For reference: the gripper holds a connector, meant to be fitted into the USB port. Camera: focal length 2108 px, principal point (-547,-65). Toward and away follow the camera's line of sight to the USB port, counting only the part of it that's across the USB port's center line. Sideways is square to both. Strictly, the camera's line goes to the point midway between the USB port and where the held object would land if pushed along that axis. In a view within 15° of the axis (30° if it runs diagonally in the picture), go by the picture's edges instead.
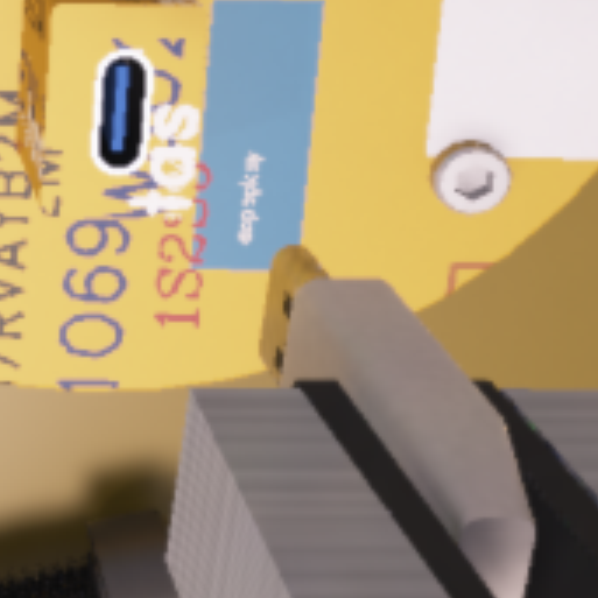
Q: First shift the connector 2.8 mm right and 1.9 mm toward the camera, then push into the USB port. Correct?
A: No. That move goes the wrong way. Tilt the connector's back end 3° left and 7° toward the camera, pivoting on its tip. Move the connector 2.8 mm left and 1.9 mm toward the camera. Then slide it straight in.
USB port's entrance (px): (122,112)
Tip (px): (284,304)
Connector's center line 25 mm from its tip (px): (471,560)
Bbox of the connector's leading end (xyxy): [256, 243, 311, 363]
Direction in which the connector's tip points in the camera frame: [0.00, -0.34, 0.94]
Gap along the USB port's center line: 32.1 mm
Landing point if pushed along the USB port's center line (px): (168,116)
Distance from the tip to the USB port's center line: 3.4 mm
